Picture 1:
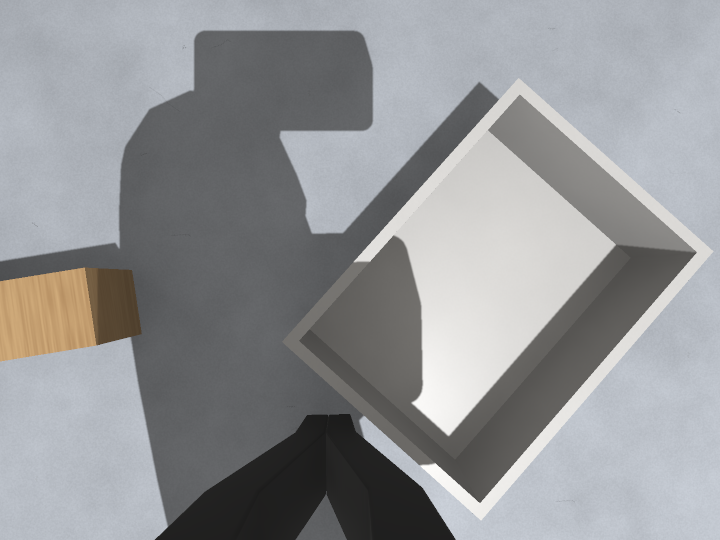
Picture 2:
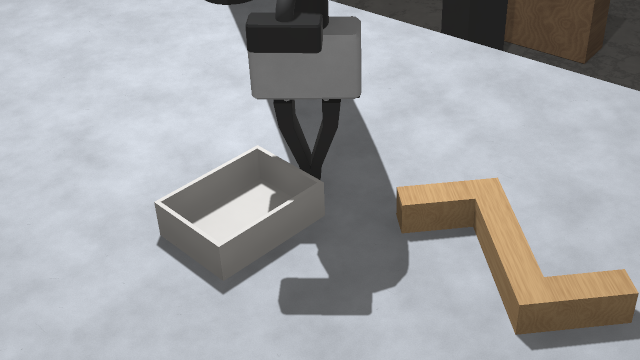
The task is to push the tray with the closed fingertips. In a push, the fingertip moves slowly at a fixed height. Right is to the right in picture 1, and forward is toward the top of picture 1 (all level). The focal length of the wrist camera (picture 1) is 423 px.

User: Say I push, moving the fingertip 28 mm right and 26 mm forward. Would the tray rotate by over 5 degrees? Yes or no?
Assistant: No

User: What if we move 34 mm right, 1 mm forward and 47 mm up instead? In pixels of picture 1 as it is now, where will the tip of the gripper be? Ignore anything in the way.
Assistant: [442, 505]

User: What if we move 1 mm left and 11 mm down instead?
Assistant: [326, 433]

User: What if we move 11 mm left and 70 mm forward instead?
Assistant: [301, 261]
